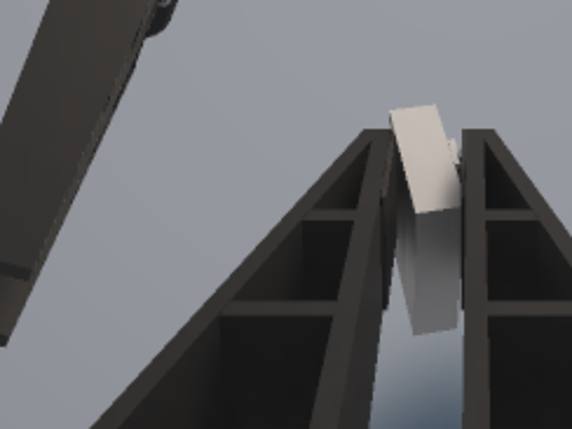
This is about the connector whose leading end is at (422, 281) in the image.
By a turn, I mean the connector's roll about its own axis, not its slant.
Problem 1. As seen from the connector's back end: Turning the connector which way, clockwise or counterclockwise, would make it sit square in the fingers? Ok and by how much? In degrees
clockwise, 14 degrees
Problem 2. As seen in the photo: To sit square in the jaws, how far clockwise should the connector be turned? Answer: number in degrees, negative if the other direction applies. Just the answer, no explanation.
14
